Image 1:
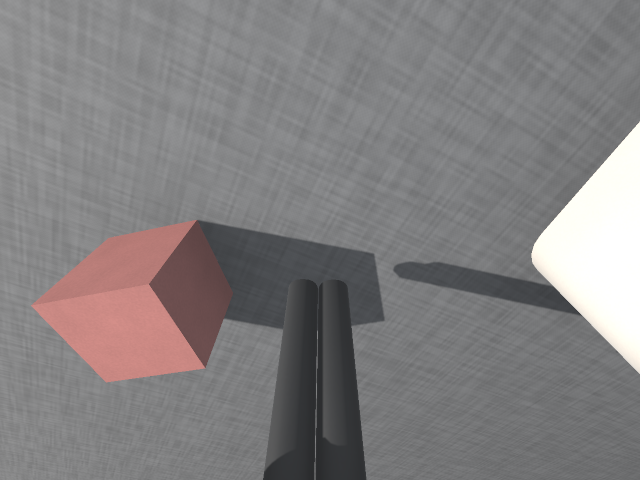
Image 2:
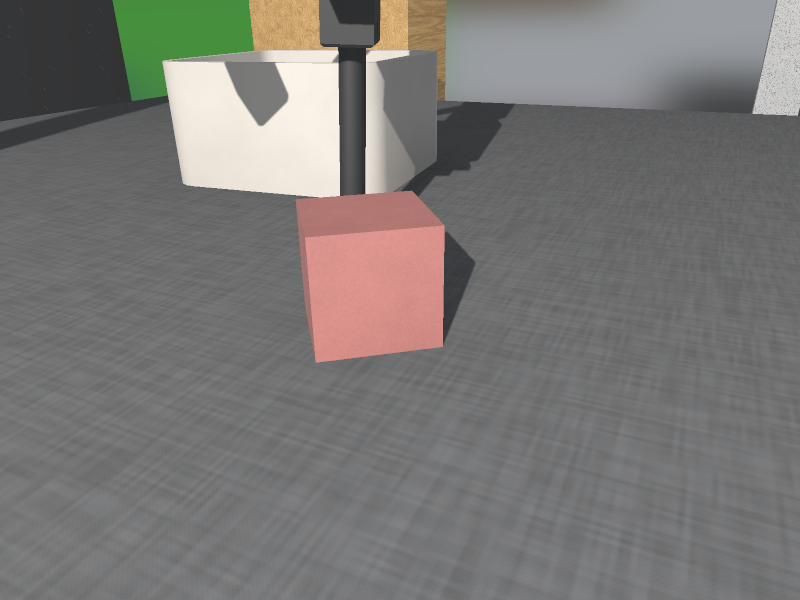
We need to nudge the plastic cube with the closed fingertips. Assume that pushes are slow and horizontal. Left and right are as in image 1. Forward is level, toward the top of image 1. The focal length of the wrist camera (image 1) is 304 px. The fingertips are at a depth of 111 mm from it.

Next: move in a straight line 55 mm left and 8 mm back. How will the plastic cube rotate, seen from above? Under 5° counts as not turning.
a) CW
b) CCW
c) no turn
c
